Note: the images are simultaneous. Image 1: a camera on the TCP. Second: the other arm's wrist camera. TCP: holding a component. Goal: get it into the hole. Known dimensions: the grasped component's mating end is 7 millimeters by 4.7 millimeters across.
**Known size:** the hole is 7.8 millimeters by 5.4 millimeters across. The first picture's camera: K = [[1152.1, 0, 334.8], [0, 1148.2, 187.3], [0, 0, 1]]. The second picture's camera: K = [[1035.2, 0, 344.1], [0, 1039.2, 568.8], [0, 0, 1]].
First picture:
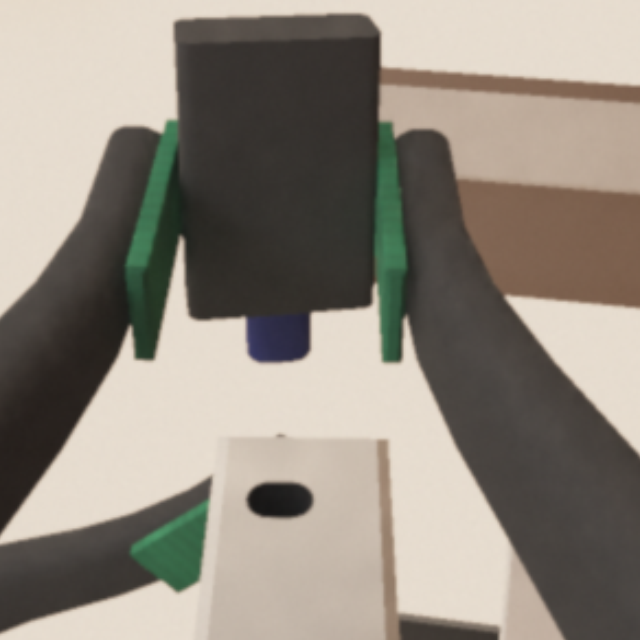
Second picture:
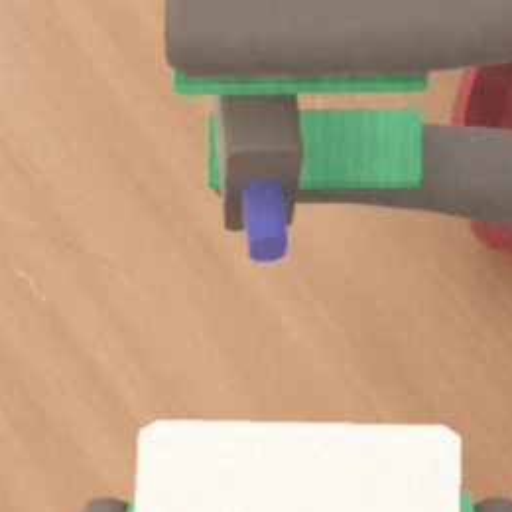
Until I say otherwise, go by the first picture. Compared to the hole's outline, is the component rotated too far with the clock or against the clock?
against

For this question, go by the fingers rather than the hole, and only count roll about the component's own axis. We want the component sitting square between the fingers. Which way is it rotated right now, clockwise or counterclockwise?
Right now it's rotated counterclockwise, by 10°.

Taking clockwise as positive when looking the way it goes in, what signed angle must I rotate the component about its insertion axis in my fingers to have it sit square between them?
10°

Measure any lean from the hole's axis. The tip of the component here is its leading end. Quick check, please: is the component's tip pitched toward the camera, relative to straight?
Yes

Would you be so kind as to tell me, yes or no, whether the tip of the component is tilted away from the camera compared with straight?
No

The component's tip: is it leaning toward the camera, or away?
toward
